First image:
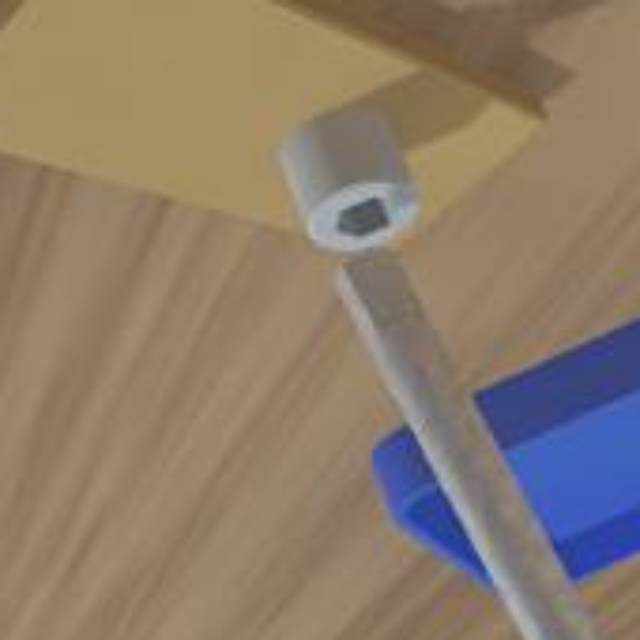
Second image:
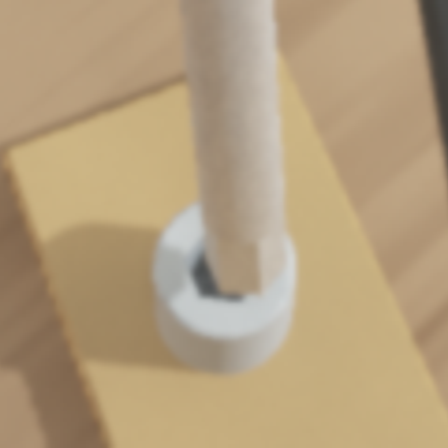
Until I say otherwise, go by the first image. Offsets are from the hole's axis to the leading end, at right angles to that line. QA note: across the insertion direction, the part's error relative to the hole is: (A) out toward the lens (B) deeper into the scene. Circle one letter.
A

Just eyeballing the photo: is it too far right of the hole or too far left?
It's too far left.

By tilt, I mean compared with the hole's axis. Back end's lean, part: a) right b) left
a

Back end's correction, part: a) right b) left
b

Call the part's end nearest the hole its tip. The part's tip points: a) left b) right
a

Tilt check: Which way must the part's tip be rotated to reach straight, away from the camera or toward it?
The tip must be rotated 9° away from the camera.

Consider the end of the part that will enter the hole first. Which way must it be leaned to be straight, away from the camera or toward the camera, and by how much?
Away from the camera, 9°

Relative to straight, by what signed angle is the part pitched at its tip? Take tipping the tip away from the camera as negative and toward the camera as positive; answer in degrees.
+9°
